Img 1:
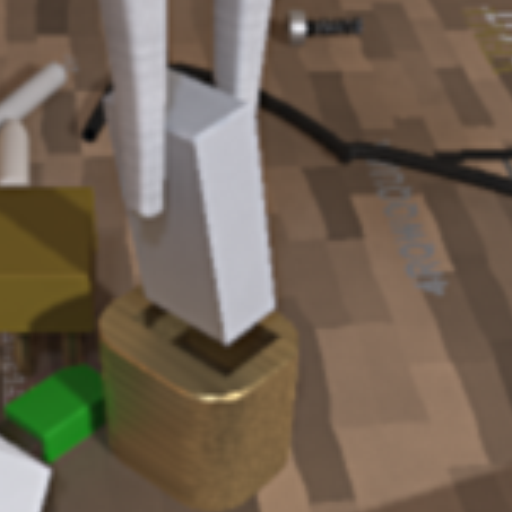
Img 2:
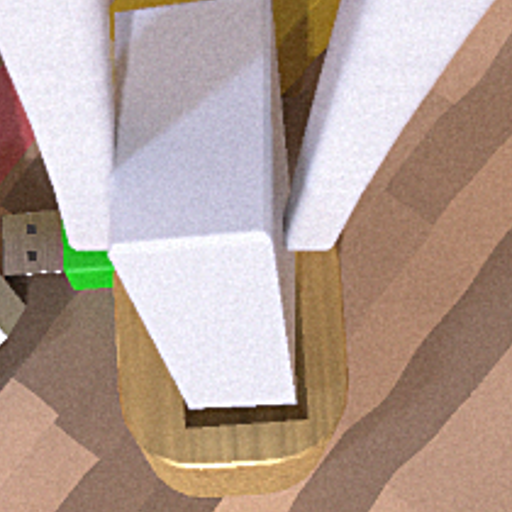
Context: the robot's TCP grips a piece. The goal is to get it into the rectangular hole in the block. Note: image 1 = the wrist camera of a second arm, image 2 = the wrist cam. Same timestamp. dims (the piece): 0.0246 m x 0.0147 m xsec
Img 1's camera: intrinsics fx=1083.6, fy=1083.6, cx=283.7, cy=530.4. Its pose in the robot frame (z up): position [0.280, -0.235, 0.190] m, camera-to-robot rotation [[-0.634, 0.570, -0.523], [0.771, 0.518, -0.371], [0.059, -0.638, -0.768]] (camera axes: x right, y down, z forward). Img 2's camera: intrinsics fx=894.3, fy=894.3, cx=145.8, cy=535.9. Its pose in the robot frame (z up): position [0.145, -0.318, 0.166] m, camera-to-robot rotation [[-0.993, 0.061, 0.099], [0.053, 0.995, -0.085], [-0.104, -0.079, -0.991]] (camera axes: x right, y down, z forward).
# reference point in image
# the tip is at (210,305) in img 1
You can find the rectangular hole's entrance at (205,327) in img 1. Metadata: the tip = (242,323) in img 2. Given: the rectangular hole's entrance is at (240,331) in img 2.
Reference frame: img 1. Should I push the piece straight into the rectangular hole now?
No. Tilt the piece's top 8° to the right, pivoting on its tip. Turn it 3° anticlockwise, as seen from its top. Then slide it straight in.
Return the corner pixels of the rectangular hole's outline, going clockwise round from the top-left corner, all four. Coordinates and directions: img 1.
(130,318), (186,281), (281,336), (226,377)
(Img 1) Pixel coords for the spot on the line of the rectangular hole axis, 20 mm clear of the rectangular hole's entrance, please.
(206,251)
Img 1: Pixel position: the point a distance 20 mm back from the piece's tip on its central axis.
(197,226)
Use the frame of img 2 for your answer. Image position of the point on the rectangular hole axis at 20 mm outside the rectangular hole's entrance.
(240,282)
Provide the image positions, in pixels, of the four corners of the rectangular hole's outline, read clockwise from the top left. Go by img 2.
(174,245), (295,233), (308,419), (185,428)
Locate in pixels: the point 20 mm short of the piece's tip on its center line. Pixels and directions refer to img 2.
(225,257)
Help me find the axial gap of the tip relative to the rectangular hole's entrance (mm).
7
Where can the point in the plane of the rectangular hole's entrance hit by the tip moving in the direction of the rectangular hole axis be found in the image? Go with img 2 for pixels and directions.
(242,337)
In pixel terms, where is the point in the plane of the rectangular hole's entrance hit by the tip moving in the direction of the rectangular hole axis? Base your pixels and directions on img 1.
(209,328)
